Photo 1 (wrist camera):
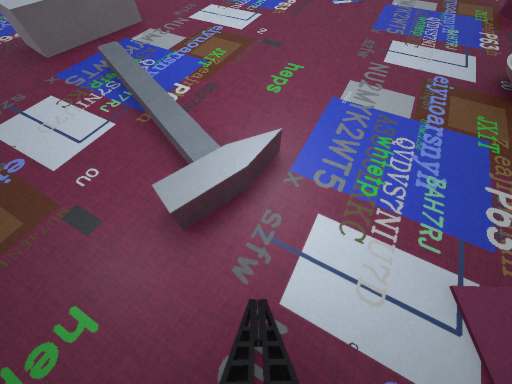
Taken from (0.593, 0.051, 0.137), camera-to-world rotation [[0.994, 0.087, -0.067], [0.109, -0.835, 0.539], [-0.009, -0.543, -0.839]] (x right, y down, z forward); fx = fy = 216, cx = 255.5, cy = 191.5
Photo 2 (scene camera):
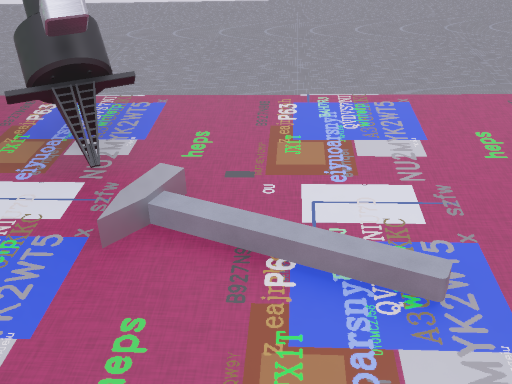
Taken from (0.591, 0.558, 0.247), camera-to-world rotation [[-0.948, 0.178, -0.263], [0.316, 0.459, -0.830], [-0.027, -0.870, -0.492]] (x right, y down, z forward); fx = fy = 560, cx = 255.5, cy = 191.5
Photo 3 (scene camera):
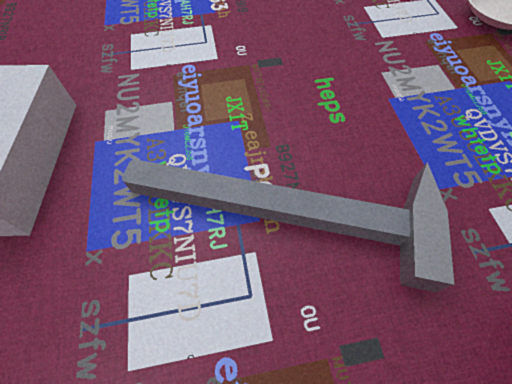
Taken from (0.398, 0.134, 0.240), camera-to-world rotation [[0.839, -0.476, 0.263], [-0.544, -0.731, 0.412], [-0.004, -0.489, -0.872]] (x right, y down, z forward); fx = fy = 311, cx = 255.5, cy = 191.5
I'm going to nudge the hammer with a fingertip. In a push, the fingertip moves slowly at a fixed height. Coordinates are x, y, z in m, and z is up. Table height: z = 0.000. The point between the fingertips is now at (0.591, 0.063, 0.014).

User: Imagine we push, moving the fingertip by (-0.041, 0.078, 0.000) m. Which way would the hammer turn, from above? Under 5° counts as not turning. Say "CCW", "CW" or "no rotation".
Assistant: no rotation
